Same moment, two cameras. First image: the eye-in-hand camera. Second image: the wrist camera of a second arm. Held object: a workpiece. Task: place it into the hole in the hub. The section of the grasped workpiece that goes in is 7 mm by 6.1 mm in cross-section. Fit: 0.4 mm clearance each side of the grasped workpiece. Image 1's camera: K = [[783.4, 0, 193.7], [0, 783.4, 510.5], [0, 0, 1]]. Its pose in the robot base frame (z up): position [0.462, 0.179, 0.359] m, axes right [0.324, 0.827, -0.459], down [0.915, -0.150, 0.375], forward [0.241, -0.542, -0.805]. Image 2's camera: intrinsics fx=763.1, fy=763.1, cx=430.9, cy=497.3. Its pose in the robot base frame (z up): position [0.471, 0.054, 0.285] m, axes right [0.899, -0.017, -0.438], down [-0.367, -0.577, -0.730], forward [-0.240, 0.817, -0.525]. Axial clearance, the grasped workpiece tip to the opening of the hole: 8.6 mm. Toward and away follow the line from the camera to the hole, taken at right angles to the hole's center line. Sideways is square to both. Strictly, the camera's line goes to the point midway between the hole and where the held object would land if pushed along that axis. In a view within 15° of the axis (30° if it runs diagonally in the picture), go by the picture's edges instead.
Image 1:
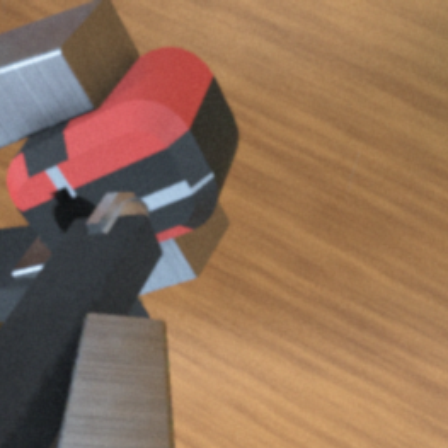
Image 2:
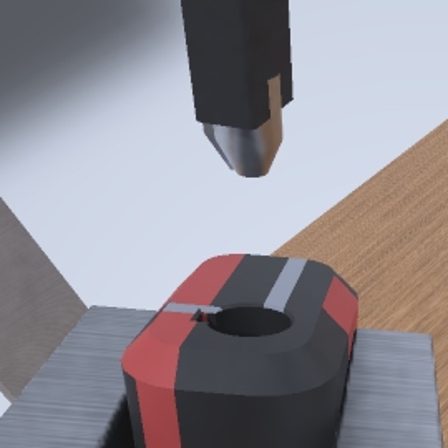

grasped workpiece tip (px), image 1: [137, 208]
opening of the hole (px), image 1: [78, 220]
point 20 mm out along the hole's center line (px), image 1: [24, 319]
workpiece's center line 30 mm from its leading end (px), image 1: [15, 398]
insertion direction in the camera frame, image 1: [0.23, -0.79, 0.57]
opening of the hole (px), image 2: [250, 318]
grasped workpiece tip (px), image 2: [252, 171]
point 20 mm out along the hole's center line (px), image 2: [234, 46]
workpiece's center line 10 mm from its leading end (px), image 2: [241, 50]
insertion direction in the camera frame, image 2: [-0.08, 0.82, 0.57]
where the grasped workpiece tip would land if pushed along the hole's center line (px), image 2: [256, 263]
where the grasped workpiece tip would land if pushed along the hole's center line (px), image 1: [156, 167]
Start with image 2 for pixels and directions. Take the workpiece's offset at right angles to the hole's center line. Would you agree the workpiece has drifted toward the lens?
No
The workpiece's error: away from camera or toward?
Away from the camera.
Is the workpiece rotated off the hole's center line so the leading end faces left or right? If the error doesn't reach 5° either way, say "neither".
neither
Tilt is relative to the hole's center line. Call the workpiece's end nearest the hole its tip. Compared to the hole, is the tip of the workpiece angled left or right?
Right.
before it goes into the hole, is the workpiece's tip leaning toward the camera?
no
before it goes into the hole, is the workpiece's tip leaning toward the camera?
no
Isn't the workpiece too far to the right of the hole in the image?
Yes
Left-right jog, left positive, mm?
0.9 mm
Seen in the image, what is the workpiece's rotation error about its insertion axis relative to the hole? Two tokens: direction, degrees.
clockwise 11
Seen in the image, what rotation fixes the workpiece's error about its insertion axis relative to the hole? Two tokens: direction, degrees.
anticlockwise 11
